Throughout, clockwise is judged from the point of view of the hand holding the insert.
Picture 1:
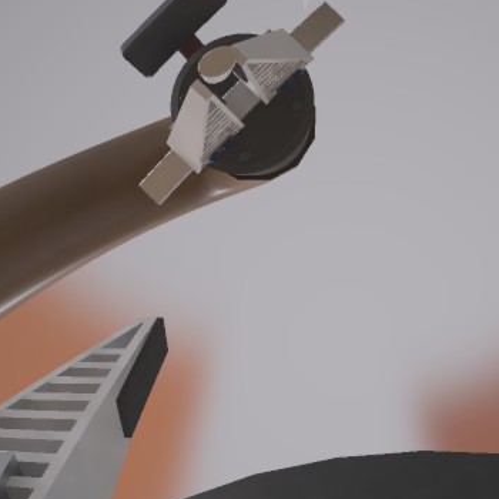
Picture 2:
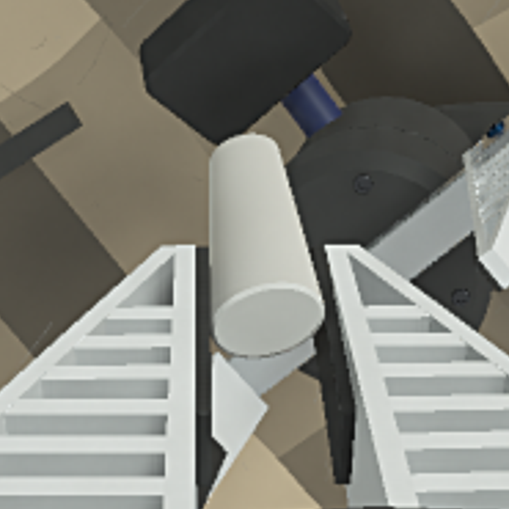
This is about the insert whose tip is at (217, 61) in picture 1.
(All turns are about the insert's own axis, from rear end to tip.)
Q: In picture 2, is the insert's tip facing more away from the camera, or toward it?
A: away
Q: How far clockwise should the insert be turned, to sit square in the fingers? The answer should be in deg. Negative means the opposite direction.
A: 16
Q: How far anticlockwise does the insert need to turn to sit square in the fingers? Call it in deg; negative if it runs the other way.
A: -16
